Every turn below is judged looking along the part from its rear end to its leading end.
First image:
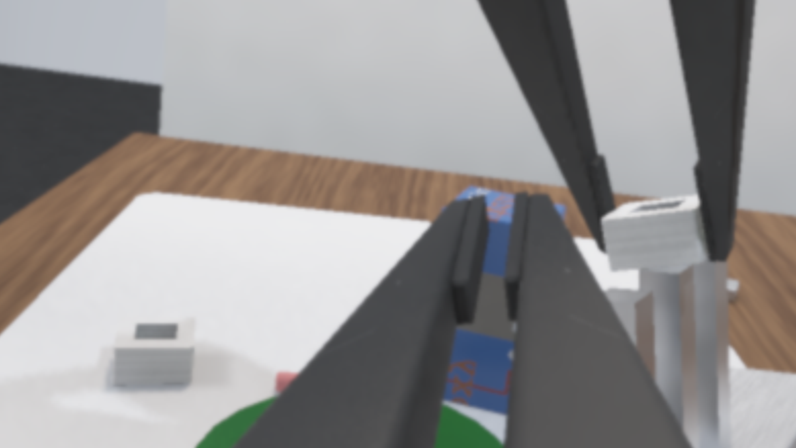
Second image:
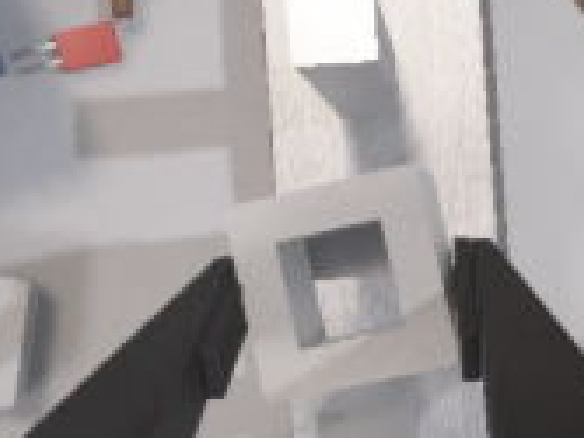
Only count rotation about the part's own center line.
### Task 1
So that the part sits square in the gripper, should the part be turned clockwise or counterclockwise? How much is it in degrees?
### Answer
8.7 degrees clockwise
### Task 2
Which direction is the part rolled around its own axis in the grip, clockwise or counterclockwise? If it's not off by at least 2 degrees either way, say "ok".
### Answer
Counterclockwise
